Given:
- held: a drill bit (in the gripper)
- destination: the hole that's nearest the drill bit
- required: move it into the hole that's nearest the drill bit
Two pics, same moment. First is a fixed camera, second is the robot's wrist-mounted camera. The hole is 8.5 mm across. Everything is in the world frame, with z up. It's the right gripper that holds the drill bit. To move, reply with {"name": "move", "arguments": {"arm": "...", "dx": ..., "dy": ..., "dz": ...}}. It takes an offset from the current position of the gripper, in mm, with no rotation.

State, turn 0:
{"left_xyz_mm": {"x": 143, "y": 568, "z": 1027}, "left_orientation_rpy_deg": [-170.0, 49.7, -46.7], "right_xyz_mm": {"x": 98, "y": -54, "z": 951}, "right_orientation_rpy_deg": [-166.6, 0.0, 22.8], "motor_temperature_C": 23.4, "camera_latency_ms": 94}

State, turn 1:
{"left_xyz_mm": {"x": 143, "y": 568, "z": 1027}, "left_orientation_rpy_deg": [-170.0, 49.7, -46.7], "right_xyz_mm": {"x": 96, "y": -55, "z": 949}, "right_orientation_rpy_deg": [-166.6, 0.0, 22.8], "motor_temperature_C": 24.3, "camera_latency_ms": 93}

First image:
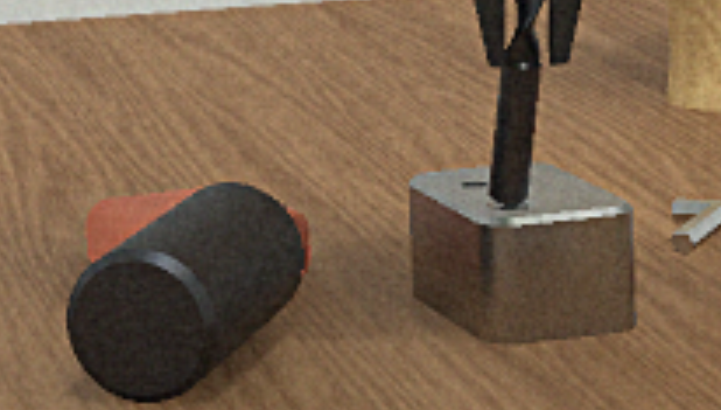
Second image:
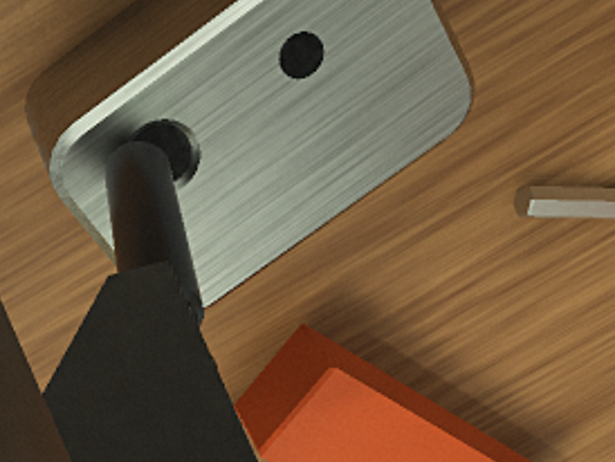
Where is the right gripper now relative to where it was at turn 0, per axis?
{"x": -2, "y": -1, "z": -2}
